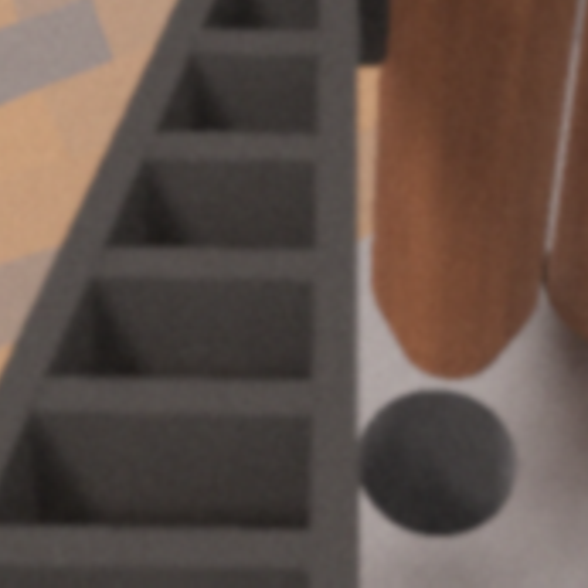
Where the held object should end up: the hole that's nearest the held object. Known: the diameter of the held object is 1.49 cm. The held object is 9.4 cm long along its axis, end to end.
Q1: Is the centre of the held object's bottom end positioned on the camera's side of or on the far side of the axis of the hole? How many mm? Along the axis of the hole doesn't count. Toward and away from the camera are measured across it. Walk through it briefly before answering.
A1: Leading end at (450, 331), hole at (436, 461)
Gap along the axis ≈ 27.7 mm
Pushed straight in, it lands at (438, 478)
Its miss has a component of 16.7 px towards the camera
Scale that way ≈ 9.46 px/mm
Offset = 16.7 / 9.46 = 1.8 mm
Final answer: 1.8 mm to the camera's side
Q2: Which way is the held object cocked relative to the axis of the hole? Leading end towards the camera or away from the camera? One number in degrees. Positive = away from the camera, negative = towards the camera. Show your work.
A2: If it were straight, the held object would be seen about 30° from end-on
It's seen about 30° from end-on
Its tail end leans 30 - 30 = 0°
Final answer: 0
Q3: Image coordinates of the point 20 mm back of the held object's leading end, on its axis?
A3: (461, 208)
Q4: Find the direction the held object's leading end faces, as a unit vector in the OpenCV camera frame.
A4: [-0.02, 0.67, 0.74]
